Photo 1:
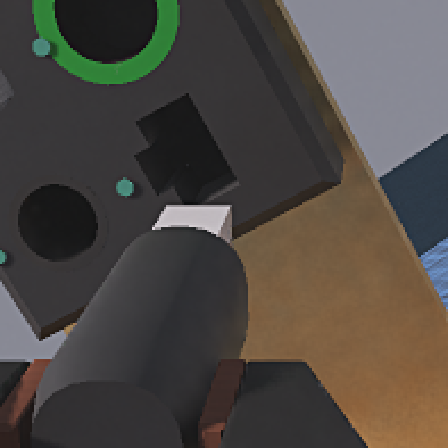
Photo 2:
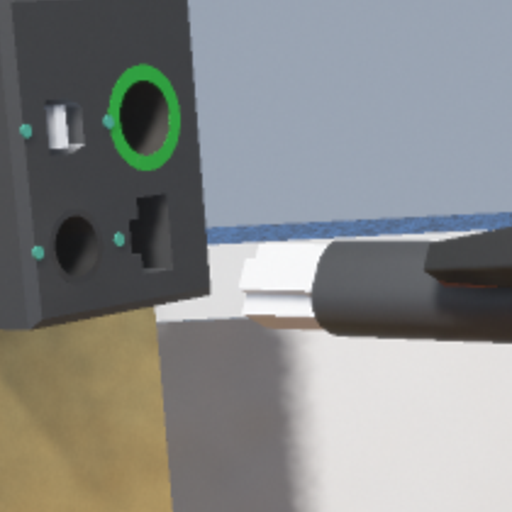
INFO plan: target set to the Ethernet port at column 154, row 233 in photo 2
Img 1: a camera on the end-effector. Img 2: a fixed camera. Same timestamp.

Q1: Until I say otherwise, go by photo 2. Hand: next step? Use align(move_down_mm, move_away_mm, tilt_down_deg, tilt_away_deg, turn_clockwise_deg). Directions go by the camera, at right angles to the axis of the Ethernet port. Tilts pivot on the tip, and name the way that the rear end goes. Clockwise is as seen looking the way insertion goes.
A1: align(-7.9, -1.2, 0, 0, -28)
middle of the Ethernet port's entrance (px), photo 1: [187, 153]
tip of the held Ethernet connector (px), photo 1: [201, 259]
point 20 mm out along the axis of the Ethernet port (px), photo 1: [163, 189]
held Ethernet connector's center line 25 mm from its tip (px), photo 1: [168, 331]
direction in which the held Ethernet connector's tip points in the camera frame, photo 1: [0.00, -0.35, 0.94]
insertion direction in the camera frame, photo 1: [0.00, -0.35, 0.94]
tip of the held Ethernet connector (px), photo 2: [262, 286]
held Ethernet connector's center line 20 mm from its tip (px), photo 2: [362, 288]
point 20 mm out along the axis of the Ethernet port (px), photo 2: [248, 234]
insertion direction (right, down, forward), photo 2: [-0.80, -0.11, 0.59]
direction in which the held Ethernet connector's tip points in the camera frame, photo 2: [-0.80, -0.11, 0.59]
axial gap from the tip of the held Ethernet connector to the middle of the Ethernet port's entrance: 21.9 mm
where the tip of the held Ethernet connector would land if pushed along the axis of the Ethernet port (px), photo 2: [159, 283]
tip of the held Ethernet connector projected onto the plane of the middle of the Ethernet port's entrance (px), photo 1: [223, 212]

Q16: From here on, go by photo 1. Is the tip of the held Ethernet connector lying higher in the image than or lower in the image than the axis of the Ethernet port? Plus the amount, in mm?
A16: 7.0 mm lower

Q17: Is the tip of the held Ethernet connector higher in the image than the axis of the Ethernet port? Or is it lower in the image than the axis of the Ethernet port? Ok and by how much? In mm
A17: 7.0 mm lower
